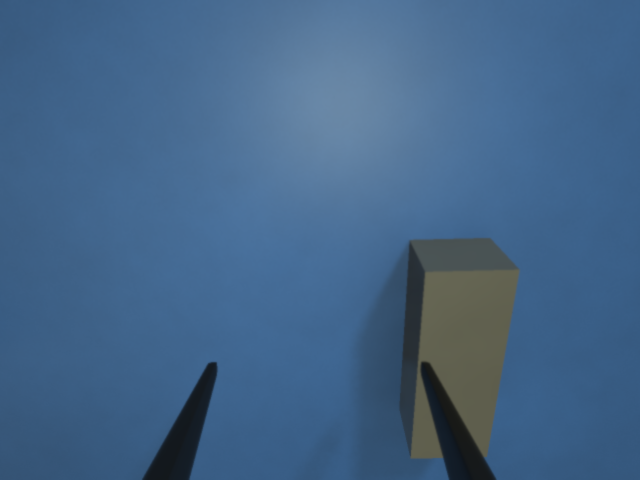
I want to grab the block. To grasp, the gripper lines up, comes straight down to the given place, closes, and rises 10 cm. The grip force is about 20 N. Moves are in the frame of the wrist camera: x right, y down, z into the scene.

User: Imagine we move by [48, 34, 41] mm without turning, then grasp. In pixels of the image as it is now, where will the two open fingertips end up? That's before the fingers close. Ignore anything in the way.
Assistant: [355, 419] and [513, 419]

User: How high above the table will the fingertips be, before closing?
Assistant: 9 mm

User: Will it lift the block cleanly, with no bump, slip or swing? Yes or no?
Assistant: Yes
